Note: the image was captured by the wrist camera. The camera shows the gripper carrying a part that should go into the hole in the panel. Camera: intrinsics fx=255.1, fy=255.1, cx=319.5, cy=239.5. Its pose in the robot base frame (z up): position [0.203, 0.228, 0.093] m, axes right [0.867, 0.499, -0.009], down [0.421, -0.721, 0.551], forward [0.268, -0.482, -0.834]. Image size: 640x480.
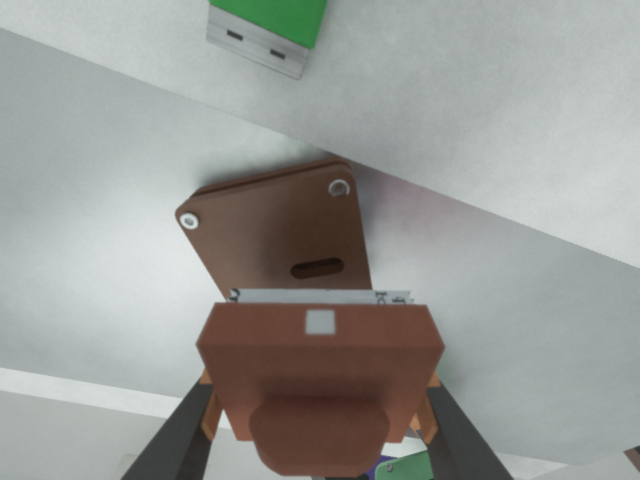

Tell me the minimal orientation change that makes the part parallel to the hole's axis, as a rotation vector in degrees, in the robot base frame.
[0, 0, 0]

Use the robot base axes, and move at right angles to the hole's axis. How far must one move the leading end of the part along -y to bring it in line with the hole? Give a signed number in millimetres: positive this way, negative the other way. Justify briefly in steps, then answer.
Move right ≈ -1.5 mm, along [0.87, 0.48, 0.00]
Move to the far side ≈ -5.7 mm, along [0.48, -0.87, 0.00]
y: -1.5 × 0.48 + -5.7 × -0.87 = 4.2 mm
Answer: -4.2

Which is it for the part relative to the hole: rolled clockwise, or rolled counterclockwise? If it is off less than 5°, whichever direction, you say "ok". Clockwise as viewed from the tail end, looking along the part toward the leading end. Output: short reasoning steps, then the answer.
Across its leading end, its midline runs from (294,295) to (347,296)
Matched to the hole, that would run from (295,299) to (346,291)
So it's rolled about 13° clockwise
Answer: clockwise

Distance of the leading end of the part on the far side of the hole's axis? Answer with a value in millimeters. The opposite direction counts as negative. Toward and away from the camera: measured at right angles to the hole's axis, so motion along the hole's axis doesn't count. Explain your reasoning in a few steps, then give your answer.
Leading end at (320,295), hole at (317,268)
Gap along the axis ≈ 8.9 mm
Pushed straight in, it lands at (320,279)
Its miss has a component of 10.9 px to the far side
Scale that way ≈ 1.92 px/mm
Offset = 10.9 / 1.92 = 5.7 mm
Answer: 5.7

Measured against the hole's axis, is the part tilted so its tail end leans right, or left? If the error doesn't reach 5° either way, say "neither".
neither

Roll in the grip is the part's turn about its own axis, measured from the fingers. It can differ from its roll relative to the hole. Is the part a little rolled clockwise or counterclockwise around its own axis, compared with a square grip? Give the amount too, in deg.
0°

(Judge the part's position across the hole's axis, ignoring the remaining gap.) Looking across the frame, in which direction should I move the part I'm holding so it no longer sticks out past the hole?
To the left.

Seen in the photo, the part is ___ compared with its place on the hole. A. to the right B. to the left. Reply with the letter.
A

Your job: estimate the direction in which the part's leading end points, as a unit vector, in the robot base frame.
[0.00, 0.00, -1.00]

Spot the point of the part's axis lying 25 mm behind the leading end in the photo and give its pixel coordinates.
(319,358)

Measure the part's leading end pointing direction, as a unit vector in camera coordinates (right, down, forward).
[0.01, -0.55, 0.83]

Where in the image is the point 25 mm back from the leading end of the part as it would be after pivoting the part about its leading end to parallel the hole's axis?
(319,358)

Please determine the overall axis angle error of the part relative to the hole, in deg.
0
